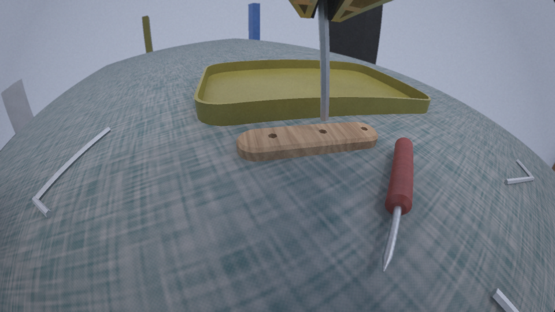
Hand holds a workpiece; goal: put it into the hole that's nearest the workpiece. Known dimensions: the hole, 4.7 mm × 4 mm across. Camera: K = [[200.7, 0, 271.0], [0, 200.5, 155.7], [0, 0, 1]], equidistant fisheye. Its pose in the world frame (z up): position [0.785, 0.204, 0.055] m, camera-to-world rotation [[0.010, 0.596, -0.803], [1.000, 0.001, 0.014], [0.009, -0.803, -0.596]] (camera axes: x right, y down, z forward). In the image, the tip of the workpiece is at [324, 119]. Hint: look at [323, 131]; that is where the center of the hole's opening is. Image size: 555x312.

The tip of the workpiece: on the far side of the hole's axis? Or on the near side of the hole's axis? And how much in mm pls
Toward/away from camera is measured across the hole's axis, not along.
far side, 1.0 mm
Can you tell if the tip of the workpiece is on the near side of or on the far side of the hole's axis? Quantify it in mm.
far side, 1.0 mm
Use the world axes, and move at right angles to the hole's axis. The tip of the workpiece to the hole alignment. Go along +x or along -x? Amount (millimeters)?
+x, 1.0 mm
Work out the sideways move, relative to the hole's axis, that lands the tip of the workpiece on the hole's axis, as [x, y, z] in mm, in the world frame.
[1.0, 0.0, 0.0]
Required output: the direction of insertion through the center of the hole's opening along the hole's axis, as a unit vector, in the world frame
[0.00, 0.00, -1.00]
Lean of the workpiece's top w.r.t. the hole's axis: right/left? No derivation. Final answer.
left
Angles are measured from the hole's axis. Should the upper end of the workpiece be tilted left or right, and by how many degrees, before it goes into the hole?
Right, 6 degrees
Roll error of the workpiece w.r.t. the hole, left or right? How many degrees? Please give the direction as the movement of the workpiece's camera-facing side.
Can't tell exactly from this view: somewhere between 46 degrees left and 8 degrees right. I'd look again from closer, or from another side.
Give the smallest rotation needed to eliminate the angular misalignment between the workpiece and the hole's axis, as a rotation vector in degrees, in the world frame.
[-7, -3, 0]
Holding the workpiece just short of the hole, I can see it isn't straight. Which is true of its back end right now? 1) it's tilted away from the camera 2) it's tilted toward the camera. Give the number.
2
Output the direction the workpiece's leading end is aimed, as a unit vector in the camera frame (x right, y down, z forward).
[0.11, 0.77, 0.63]
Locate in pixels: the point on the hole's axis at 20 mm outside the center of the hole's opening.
[328, 94]
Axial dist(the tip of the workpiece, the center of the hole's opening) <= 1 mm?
no
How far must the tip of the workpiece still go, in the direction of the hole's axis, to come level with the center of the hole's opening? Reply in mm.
6.3 mm
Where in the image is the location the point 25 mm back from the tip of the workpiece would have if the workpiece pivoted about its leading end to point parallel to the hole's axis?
[330, 70]
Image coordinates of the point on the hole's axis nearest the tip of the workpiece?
[324, 120]
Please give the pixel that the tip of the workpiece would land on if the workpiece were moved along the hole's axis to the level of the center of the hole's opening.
[322, 130]
